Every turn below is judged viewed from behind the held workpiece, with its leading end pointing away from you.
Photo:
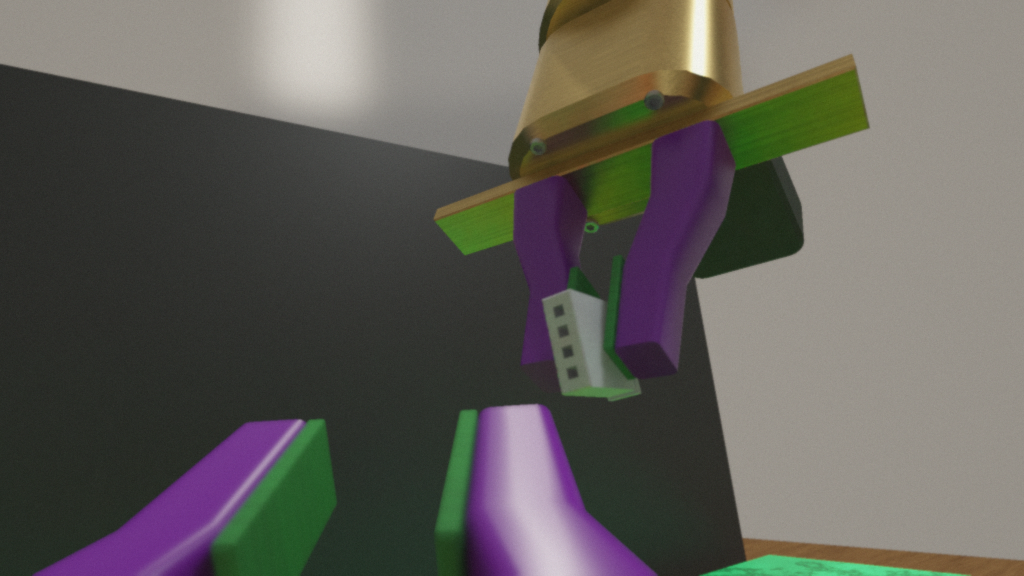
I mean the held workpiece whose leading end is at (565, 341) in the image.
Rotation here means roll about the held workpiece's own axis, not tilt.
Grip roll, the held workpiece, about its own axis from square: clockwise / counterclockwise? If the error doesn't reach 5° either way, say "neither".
Clockwise

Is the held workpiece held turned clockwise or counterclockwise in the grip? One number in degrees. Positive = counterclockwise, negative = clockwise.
-6
